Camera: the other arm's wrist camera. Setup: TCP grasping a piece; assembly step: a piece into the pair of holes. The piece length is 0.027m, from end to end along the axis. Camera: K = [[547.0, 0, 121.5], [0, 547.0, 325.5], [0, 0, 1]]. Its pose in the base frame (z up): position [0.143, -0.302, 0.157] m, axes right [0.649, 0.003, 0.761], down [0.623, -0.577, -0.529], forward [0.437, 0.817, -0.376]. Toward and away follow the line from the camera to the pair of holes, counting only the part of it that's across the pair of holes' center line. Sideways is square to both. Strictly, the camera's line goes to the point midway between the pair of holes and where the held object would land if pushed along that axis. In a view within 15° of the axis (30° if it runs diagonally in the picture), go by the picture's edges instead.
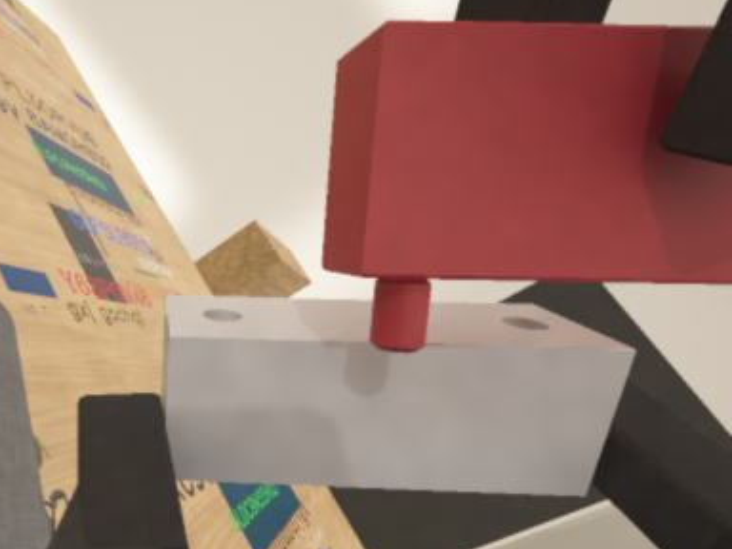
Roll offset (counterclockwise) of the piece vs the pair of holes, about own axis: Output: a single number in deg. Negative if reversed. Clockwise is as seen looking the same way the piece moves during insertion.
3
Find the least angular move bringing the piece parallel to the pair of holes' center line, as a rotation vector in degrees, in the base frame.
[6, 0, 7]
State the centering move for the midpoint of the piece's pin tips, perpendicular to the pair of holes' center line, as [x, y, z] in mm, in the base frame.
[-5.2, 16.0, -12.9]
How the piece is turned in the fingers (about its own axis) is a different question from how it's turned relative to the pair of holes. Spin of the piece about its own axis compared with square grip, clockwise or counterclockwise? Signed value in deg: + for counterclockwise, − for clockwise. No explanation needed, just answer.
-18
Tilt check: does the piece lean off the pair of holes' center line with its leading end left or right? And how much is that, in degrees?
5 degrees right
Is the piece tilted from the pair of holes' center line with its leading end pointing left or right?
Right
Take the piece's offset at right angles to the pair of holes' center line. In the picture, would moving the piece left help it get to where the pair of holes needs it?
Yes
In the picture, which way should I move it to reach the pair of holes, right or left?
left
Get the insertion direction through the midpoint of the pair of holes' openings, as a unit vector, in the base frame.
[0.72, -0.27, -0.63]
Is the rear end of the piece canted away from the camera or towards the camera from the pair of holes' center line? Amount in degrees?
8 degrees away
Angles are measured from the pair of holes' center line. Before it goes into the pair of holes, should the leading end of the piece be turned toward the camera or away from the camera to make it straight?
away
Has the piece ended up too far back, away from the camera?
No
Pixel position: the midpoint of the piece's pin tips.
(591, 352)
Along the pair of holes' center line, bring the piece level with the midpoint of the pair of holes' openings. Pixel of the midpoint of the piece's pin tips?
(584, 376)
